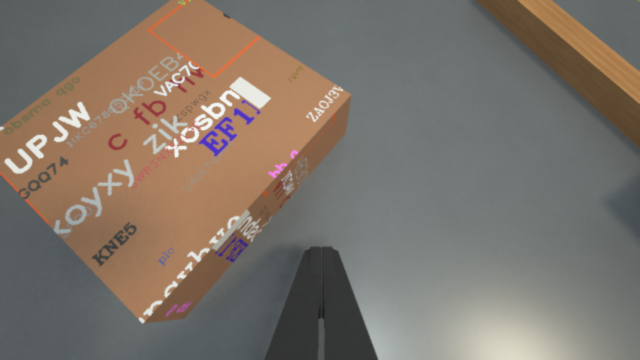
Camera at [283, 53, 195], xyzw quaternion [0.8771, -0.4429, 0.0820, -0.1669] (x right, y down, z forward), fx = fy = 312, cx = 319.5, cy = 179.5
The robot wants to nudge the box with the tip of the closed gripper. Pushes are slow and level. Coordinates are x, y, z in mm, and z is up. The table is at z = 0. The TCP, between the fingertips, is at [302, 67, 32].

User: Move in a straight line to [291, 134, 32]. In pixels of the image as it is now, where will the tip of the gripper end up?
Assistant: [212, 195]

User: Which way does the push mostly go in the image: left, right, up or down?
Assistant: left

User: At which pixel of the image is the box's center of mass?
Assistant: [185, 139]

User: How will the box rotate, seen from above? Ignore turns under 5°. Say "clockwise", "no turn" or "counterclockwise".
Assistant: clockwise

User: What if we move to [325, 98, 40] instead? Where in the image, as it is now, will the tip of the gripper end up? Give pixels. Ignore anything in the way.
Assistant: [300, 180]

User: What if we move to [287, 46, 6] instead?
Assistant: [335, 304]

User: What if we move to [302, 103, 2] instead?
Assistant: [275, 224]

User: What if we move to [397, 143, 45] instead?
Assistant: [312, 49]

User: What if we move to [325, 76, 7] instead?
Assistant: [331, 219]
